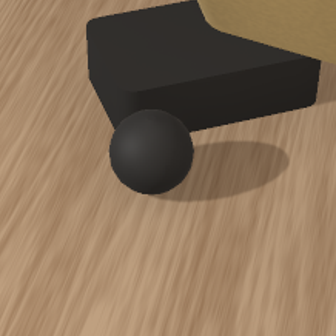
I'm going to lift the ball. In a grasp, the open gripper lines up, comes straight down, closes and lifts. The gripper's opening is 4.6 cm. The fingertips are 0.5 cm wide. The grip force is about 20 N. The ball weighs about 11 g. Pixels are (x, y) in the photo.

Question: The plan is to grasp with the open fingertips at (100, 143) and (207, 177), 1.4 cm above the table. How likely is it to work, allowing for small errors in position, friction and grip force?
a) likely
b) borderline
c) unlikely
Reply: a
